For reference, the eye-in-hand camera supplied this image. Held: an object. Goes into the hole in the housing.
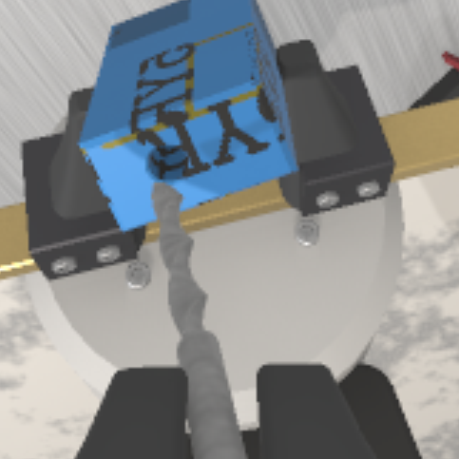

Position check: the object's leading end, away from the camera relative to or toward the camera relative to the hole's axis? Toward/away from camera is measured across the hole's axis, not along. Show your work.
Leading end at (166, 191), hole at (168, 164)
Gap along the axis ≈ 3.5 mm
Pushed straight in, it lands at (167, 174)
Its miss has a component of 10.1 px away from the camera
Scale that way ≈ 6.76 px/mm
Offset = 10.1 / 6.76 = 1.5 mm
Final answer: Away

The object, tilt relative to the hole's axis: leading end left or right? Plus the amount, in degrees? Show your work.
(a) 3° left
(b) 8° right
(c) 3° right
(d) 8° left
Leading end at (166, 191)
30 mm back along its center line: (199, 355)
If it were straight, that would be at (149, 389)
The difference has a component of 46.7 px right
At about 11.08 px/mm, that's 46.7 / 11.08 = 4.2 mm
Its rear end leans asin(4.2 / 30) = 8° that way, so its leading end points left
Final answer: d

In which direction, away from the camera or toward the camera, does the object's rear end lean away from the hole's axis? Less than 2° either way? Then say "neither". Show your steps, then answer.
Leading end at (166, 191)
30 mm back along its center line: (199, 355)
If it were straight, that would be at (149, 389)
The difference has a component of 32.7 px toward the camera
At about 8.98 px/mm, that's 32.7 / 8.98 = 3.6 mm
Its rear end leans asin(3.6 / 30) = 7° that way, so its leading end points away from the camera
Final answer: Toward

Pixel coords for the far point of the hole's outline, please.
(166, 182)

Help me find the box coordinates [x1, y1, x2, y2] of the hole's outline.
[147, 146, 188, 182]

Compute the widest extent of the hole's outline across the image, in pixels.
41

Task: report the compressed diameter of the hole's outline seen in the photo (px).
36
